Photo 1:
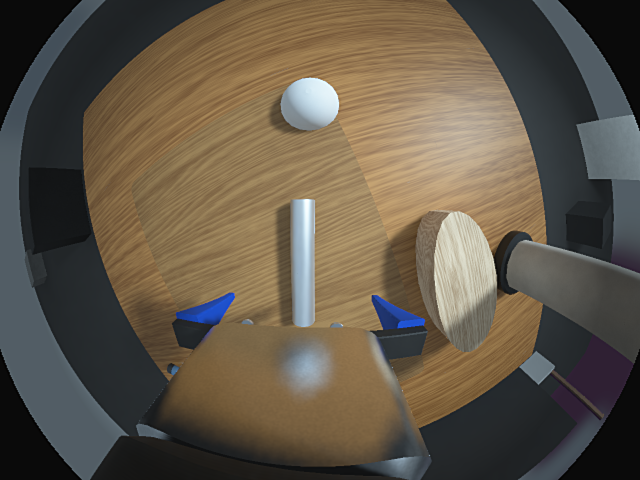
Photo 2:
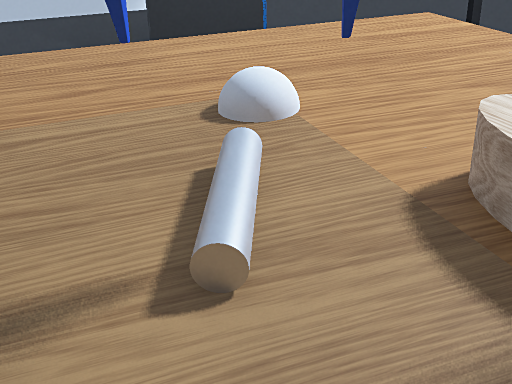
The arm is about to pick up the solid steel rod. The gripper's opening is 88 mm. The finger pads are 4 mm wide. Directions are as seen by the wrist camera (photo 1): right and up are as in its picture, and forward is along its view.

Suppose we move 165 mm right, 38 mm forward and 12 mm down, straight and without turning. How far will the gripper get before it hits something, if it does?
All the way

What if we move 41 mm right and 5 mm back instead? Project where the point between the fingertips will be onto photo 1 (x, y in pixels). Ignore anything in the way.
[369, 300]

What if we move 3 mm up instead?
[301, 293]

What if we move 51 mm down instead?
[303, 367]

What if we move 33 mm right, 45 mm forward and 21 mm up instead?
[345, 258]
